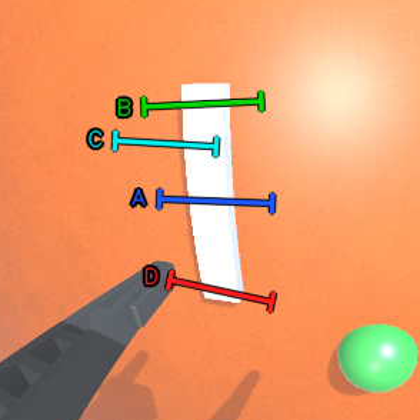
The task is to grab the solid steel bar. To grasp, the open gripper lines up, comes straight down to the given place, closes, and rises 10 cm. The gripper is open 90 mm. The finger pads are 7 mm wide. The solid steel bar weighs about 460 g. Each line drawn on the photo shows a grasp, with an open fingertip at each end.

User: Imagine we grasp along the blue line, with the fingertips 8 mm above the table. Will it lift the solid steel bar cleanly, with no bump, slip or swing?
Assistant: Yes
